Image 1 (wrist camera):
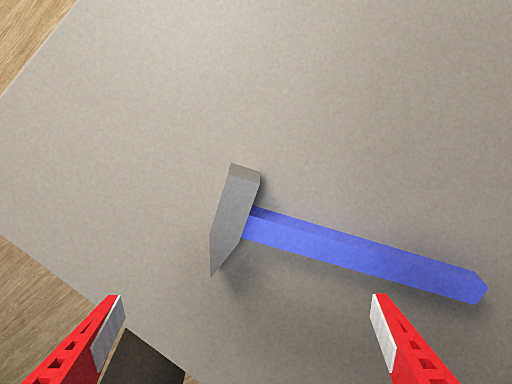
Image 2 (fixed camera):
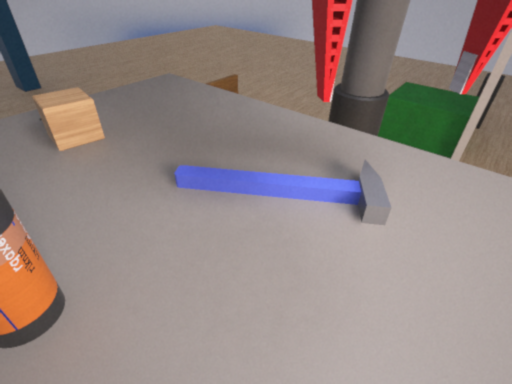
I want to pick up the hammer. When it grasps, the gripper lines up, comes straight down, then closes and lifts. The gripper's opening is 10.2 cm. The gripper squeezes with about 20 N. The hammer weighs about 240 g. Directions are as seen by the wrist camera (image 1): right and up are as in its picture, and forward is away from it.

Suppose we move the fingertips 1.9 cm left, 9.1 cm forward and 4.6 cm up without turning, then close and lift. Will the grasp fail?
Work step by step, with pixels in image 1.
Open fingertips: (145, 194) and (298, 192)
Their height above the table: 1.1 cm
Way in: clear.
The fingers overlap it by 1.0 cm from their tips.
Width at the pads: 2.2 cm
Once gripped, the pads press on it about 5° from head-on.
Weight: about 240 g
Center of mass: (249, 220), 2.2 cm horizontally from the middle of where it's gripped
The pads can hold that.
Answer: No
